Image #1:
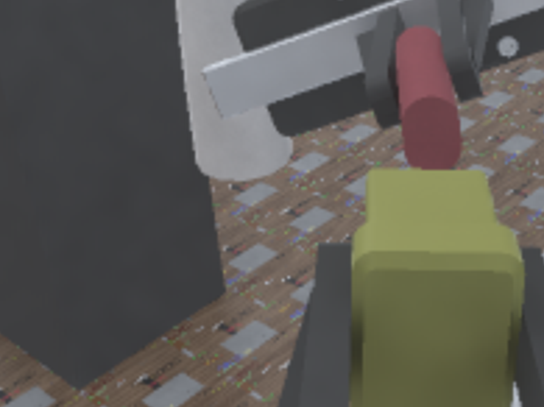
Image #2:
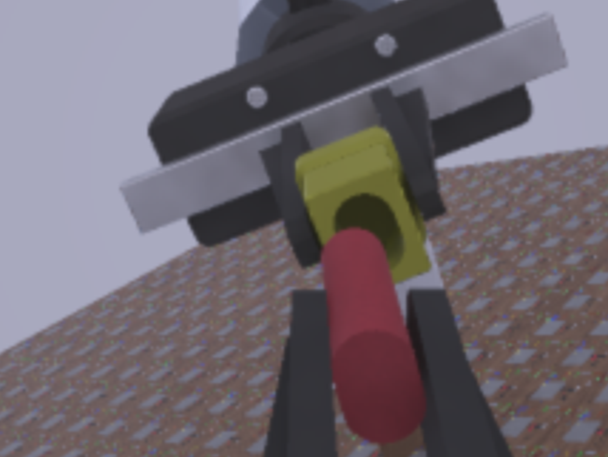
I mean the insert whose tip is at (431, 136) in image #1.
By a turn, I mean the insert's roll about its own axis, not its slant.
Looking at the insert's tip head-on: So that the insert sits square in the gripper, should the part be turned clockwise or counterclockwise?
Counterclockwise
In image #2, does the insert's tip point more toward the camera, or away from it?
Away
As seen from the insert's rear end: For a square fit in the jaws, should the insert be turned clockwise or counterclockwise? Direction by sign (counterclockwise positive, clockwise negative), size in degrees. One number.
-15
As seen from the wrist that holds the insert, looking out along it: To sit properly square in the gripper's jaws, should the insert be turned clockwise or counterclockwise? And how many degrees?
15° clockwise
